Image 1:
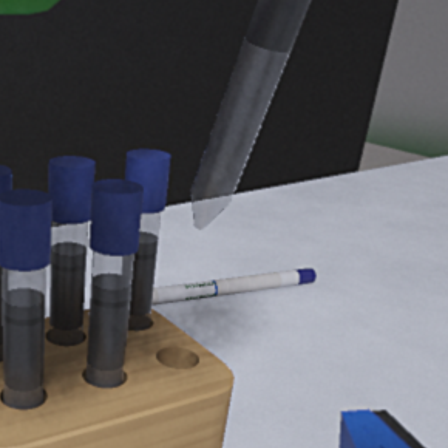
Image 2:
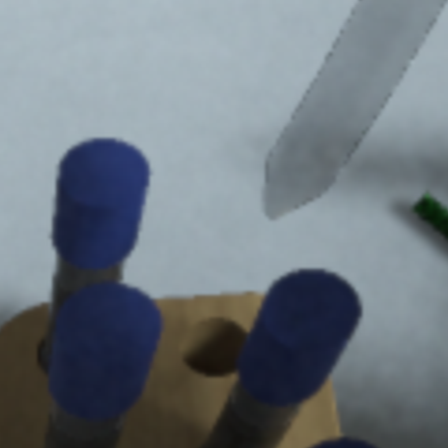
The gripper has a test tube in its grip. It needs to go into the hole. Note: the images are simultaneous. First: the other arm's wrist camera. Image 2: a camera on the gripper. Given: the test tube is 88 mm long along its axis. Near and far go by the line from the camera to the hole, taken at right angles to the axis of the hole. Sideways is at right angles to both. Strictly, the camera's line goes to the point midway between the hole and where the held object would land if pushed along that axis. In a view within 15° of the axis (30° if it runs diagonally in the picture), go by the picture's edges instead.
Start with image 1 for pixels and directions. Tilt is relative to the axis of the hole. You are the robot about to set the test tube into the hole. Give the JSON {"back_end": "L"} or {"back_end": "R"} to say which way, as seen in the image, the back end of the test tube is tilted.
{"back_end": "R"}
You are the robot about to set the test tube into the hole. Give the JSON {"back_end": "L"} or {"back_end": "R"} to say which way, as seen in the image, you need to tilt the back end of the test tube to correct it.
{"back_end": "L"}
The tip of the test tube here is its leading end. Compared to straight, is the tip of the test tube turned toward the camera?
No
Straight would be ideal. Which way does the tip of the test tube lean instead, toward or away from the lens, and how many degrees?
Away from the lens, 10°
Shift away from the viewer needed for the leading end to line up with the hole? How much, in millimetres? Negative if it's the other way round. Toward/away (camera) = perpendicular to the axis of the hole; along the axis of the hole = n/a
0.4
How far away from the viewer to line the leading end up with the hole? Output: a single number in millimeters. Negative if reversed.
0.4
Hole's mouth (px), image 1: (177, 357)
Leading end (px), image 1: (198, 227)
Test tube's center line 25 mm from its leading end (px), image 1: (235, 129)
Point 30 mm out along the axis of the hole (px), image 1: (190, 252)
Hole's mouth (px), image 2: (216, 347)
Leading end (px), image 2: (270, 212)
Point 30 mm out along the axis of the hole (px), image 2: (254, 245)
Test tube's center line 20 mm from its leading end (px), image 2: (339, 108)
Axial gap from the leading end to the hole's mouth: 36.7 mm
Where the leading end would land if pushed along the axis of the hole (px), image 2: (222, 343)
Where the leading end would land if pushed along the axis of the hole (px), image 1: (181, 359)
